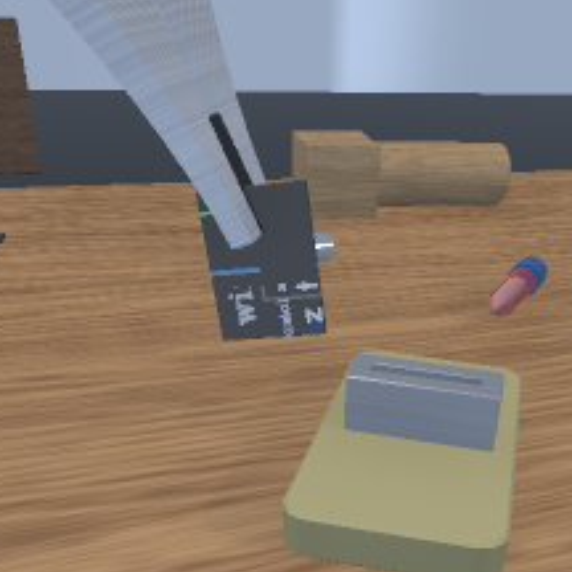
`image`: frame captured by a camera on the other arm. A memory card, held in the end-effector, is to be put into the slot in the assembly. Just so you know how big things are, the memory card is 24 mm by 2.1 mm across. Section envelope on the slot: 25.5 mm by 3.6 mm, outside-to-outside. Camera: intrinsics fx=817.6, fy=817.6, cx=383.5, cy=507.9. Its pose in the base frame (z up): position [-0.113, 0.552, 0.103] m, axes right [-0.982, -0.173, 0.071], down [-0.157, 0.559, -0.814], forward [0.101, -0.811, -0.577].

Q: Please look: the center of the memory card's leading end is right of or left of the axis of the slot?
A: left
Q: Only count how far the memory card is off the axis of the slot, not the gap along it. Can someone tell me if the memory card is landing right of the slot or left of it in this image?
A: It's landing left of it.
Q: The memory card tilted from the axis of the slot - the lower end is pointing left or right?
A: right
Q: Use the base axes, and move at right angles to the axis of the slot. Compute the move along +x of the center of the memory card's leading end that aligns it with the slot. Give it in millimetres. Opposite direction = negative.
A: -35.1
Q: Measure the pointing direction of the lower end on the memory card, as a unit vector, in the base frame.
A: [-0.20, 0.17, -0.96]
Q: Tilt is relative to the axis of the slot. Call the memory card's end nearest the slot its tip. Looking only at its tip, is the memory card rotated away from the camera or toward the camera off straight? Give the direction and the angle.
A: Toward the camera, 12°
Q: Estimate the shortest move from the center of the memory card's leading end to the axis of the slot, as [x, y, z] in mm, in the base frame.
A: [-35.1, -1.9, 0.0]
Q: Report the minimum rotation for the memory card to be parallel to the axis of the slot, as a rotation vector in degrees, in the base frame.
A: [-10, -12, 0]
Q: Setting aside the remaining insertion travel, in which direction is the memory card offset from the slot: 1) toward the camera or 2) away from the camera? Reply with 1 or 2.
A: 2
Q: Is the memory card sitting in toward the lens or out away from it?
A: out
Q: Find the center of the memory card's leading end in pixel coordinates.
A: (274, 336)
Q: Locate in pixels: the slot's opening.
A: (427, 374)
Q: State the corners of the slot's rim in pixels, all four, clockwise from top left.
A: (373, 363), (483, 378), (482, 385), (370, 369)
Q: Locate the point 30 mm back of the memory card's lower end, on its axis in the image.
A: (252, 195)
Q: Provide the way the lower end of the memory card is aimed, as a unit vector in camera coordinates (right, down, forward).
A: [0.10, 0.91, 0.40]
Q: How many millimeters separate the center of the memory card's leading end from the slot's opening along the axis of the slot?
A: 4.8 mm
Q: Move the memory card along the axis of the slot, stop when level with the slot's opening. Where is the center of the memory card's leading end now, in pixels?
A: (274, 356)
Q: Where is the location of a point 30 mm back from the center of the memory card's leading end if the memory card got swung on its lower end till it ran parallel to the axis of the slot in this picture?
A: (273, 199)
